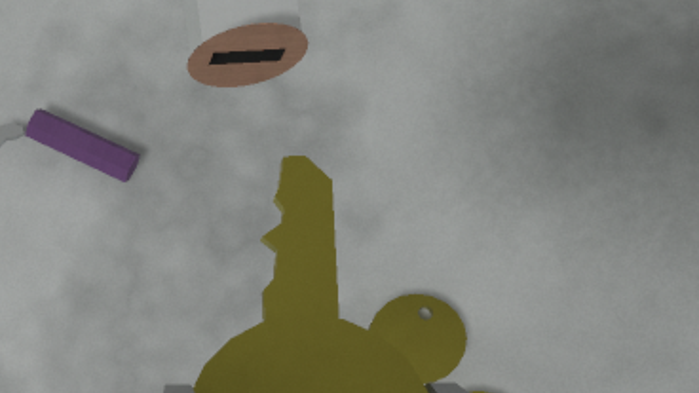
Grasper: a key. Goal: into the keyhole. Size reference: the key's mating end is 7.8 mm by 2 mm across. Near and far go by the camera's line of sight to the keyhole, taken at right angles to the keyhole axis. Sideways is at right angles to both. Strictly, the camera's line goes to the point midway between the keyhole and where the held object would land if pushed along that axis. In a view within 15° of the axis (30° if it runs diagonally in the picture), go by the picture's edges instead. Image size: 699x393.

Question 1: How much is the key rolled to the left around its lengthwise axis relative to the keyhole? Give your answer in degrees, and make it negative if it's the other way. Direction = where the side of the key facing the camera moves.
+9
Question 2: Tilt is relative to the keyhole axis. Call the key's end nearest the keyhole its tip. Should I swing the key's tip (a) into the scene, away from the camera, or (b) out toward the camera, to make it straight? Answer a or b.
a
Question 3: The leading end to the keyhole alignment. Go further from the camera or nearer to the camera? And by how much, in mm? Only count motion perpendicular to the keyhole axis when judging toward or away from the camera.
1.0 mm further
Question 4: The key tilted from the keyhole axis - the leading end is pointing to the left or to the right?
right
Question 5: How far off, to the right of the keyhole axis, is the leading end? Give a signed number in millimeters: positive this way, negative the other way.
+3.3
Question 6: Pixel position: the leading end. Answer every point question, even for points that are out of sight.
[292, 158]
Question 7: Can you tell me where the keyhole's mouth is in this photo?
[246, 56]
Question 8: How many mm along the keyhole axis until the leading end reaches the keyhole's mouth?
14.4 mm
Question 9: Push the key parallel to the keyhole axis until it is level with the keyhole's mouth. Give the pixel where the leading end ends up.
[275, 45]
